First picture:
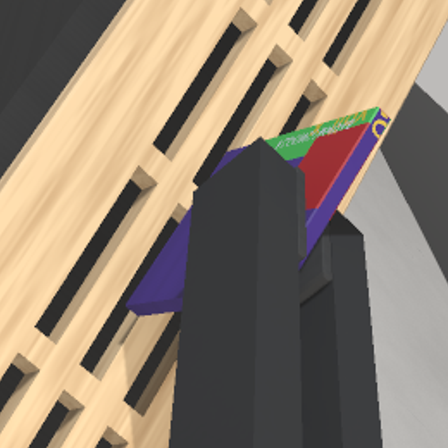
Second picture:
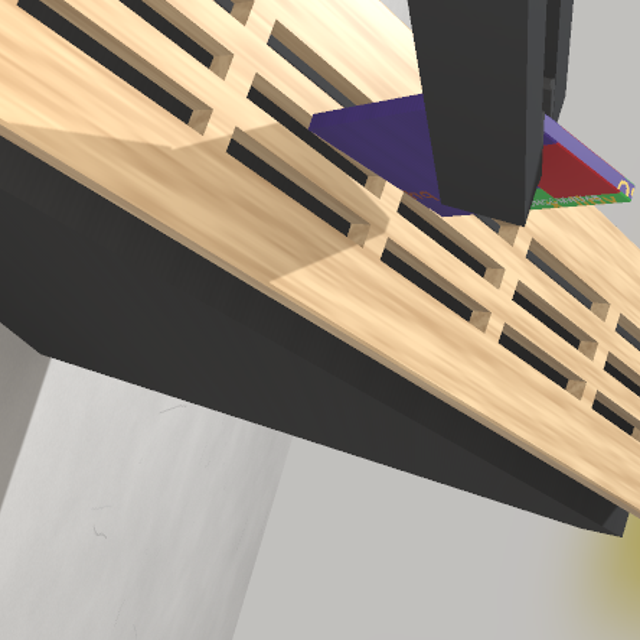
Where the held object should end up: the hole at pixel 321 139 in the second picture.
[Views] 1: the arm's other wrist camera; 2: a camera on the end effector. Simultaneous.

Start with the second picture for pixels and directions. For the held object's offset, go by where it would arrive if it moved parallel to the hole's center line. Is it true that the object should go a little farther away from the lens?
No

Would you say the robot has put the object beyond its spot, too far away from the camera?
Yes

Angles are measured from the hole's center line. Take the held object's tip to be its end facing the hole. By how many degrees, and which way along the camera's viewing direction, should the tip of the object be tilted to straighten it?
6° toward the camera

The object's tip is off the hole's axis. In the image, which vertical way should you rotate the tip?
Up

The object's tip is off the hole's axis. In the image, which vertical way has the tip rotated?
Down

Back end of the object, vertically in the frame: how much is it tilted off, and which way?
5°, up

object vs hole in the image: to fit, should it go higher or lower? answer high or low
high

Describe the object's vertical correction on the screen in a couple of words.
Move it up
